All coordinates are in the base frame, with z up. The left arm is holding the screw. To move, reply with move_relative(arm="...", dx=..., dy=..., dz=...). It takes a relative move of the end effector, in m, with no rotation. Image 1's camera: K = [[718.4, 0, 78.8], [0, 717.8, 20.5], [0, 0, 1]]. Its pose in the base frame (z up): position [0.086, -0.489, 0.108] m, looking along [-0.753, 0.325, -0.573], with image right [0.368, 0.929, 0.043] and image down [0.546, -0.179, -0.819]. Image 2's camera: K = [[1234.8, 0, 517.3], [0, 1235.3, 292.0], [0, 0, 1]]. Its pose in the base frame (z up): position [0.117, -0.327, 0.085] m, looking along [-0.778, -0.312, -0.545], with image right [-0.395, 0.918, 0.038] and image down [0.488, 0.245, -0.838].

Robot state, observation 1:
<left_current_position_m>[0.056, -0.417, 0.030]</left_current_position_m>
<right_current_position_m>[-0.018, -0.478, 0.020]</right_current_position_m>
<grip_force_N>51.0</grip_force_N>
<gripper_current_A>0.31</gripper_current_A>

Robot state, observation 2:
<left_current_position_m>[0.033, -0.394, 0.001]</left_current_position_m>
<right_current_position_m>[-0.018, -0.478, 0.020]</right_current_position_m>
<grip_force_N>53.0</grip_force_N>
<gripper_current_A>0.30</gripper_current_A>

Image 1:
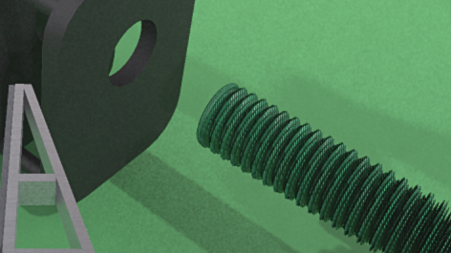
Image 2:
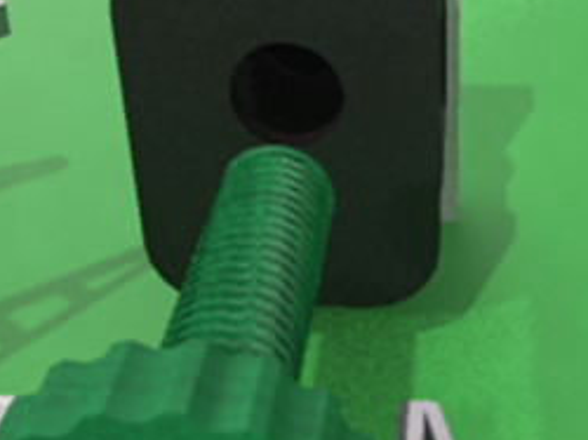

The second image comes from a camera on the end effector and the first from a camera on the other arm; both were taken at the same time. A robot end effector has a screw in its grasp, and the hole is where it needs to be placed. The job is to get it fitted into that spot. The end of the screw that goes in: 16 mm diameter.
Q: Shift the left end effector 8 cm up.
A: move_relative(arm="left", dx=0.000, dy=0.000, dz=0.080)

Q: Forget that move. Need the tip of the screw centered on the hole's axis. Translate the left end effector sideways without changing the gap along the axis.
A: move_relative(arm="left", dx=0.001, dy=-0.001, dz=0.004)
